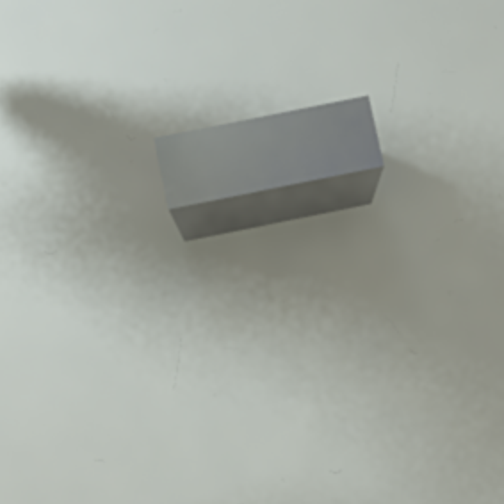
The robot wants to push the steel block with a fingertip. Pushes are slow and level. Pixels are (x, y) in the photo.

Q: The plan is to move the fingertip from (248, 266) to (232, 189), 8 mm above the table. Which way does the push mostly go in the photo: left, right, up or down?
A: up

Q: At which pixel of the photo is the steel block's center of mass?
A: (270, 173)

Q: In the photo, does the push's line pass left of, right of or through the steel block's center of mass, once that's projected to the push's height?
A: Left of it

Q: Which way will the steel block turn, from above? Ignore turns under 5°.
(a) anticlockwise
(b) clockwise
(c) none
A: b
